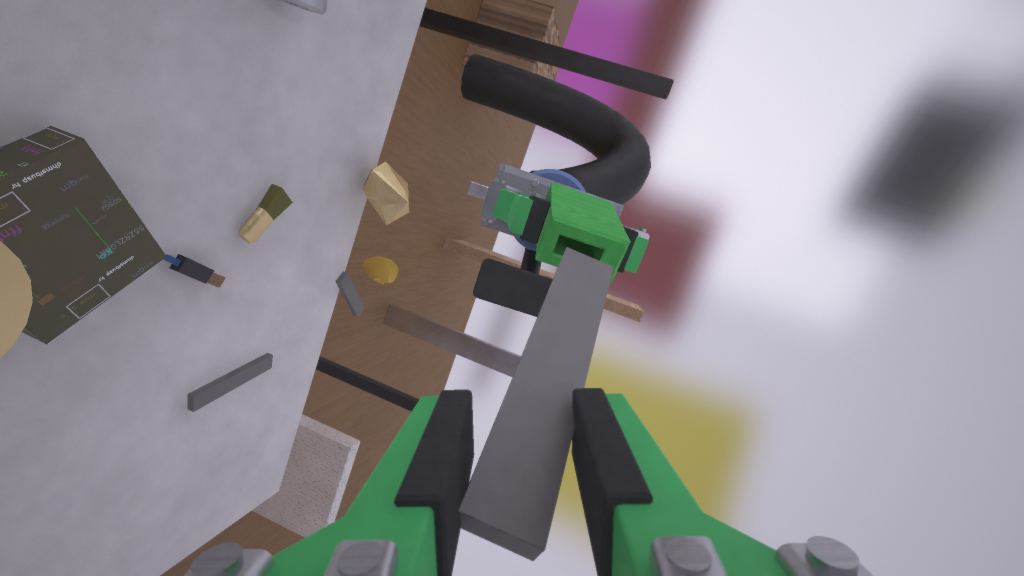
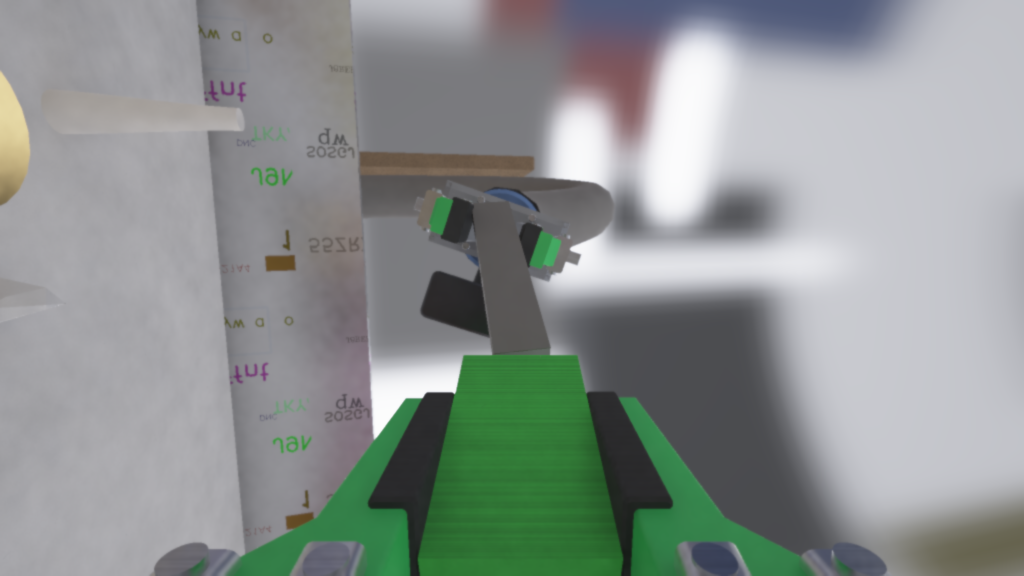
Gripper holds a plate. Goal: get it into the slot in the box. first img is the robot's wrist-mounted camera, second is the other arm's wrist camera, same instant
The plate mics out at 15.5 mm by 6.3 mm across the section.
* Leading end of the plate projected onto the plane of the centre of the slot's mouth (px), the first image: [584, 252]
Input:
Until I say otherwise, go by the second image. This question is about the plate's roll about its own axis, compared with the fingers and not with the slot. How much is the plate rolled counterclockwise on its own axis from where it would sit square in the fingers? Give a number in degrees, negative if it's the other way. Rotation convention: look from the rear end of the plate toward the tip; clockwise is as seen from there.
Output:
-17
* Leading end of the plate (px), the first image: [586, 264]
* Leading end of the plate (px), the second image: [522, 358]
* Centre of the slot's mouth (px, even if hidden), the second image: [515, 379]
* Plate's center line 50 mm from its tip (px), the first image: [546, 386]
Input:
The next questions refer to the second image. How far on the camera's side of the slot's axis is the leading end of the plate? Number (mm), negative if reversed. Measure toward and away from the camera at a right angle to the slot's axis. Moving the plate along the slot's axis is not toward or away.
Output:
-0.4
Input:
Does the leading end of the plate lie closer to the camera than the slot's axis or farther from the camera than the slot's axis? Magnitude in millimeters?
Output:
Farther, 0.4 mm
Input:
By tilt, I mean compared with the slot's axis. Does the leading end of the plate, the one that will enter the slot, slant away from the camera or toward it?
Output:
away
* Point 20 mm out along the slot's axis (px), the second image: [516, 339]
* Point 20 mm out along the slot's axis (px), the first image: [582, 276]
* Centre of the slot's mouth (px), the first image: [578, 252]
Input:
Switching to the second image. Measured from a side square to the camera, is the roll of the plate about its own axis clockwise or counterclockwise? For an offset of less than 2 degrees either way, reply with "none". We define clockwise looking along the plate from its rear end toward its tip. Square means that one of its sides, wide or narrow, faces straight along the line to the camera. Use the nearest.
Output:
Counterclockwise
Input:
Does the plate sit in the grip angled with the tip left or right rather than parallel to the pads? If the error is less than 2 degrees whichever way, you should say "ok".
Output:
Right
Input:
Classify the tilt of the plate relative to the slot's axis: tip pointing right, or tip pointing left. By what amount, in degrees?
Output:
Right, 9 degrees
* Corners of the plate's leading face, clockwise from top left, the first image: [566, 246], [613, 266], [605, 281], [559, 262]
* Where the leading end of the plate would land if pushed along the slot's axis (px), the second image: [522, 380]
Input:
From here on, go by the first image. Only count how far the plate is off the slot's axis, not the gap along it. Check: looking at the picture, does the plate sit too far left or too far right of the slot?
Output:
Too far right
